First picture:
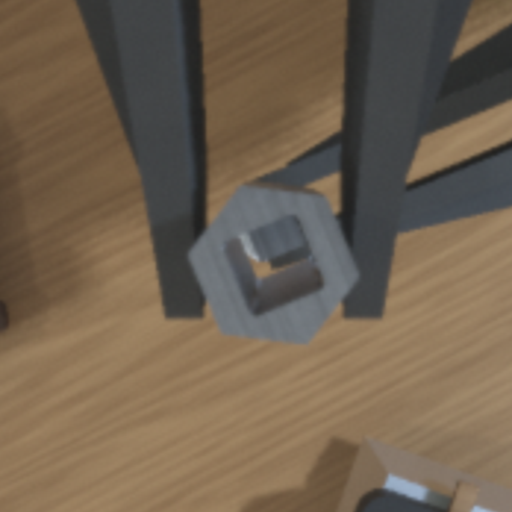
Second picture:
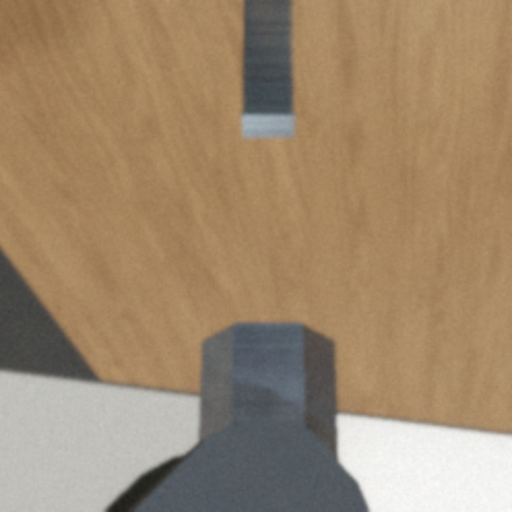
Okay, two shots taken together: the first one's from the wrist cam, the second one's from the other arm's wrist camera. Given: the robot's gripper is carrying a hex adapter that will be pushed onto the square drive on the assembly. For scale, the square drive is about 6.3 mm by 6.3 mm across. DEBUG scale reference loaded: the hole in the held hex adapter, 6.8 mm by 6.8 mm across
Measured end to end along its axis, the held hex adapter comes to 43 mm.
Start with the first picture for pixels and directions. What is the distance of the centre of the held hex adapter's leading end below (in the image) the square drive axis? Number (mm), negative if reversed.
0.0

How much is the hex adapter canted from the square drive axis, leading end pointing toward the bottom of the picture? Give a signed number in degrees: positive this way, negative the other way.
0

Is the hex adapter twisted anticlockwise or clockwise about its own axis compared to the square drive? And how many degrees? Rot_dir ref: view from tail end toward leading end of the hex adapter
0°

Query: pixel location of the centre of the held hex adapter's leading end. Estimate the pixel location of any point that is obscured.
(274, 240)

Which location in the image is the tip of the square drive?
(273, 230)

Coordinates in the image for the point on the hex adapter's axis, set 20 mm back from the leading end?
(273, 250)

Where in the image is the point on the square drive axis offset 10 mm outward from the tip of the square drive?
(273, 234)

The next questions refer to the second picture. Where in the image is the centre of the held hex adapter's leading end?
(268, 338)

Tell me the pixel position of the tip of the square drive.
(268, 126)

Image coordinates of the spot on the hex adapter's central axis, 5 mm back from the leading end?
(268, 388)

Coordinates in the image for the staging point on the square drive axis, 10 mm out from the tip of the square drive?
(268, 205)

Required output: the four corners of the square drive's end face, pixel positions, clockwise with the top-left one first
(241, 114), (294, 114), (293, 137), (242, 137)

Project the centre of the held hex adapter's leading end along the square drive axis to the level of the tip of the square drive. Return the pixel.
(268, 126)

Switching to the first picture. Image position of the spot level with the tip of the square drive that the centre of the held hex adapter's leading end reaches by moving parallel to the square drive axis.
(274, 230)
